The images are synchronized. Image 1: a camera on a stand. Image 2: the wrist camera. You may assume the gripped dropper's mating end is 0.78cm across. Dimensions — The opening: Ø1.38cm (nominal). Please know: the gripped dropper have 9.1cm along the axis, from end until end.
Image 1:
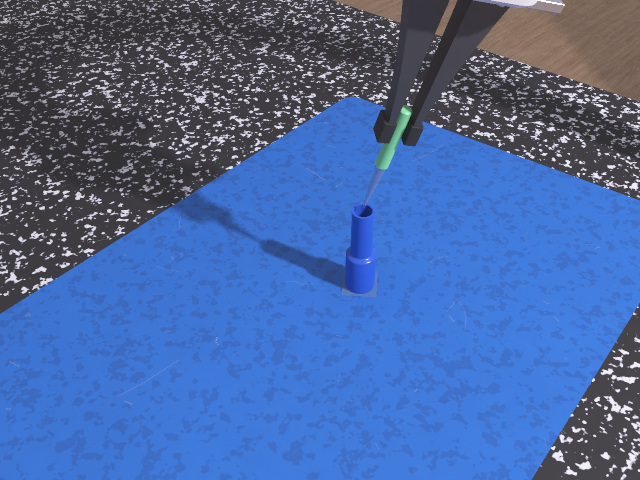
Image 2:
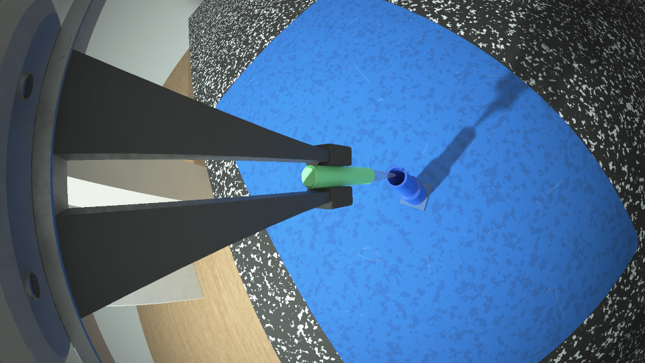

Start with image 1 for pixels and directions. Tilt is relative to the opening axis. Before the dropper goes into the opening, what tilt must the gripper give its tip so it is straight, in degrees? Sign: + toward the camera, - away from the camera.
+2°
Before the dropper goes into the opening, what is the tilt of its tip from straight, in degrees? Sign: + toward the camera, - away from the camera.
-2°
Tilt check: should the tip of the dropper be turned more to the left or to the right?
right
